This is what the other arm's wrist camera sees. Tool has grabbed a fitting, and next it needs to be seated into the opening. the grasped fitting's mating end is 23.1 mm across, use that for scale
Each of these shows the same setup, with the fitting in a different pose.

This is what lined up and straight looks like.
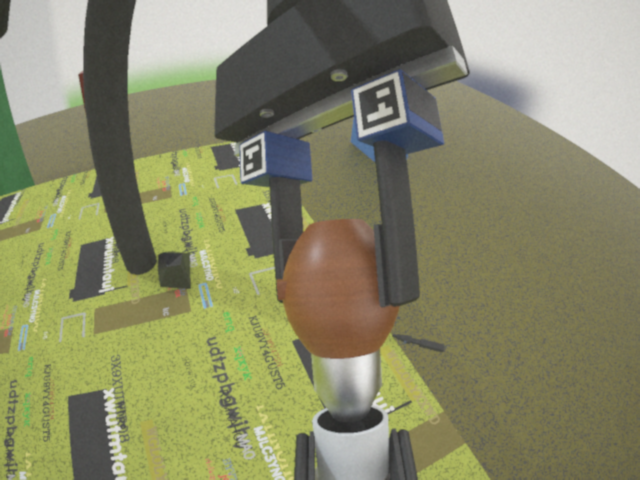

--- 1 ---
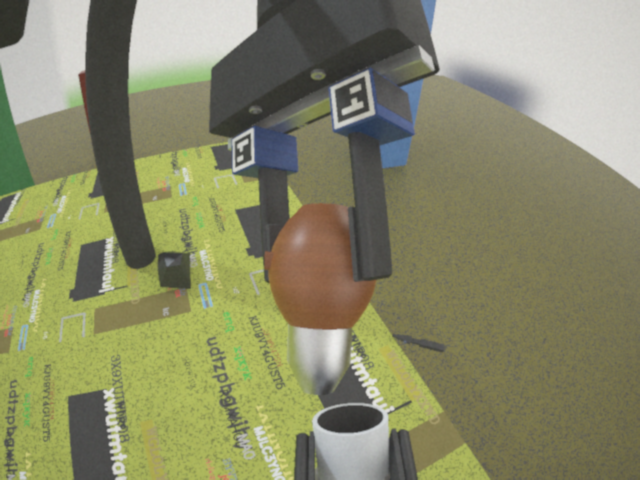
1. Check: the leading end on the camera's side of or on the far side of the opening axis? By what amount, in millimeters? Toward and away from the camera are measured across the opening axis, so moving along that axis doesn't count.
8.3 mm to the far side
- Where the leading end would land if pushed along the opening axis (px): [319, 410]
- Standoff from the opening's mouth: 8.8 mm

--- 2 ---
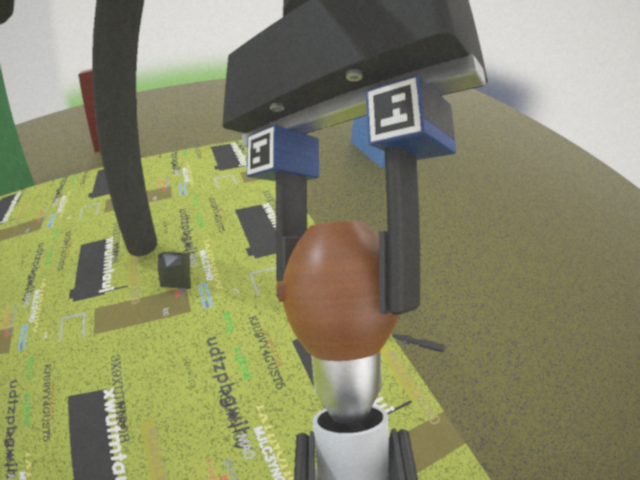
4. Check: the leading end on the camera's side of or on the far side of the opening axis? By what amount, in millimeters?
0.2 mm to the camera's side
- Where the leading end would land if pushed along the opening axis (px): [350, 418]
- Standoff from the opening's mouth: 0.7 mm

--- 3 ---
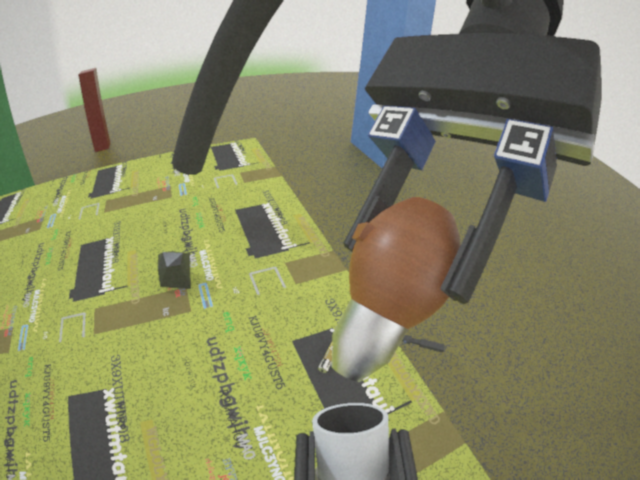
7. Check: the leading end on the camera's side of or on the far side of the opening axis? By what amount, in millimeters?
6.6 mm to the far side
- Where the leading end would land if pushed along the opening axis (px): [348, 410]
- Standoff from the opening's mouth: 15.2 mm

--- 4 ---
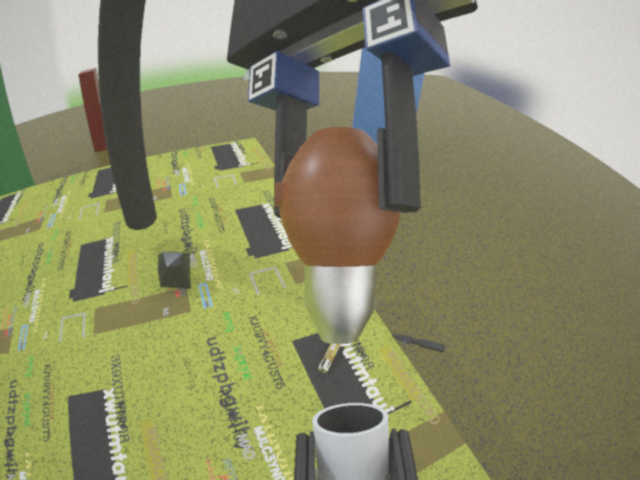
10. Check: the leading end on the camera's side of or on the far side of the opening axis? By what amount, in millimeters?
1.6 mm to the camera's side
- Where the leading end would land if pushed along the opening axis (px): [345, 420]
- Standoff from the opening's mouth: 29.9 mm
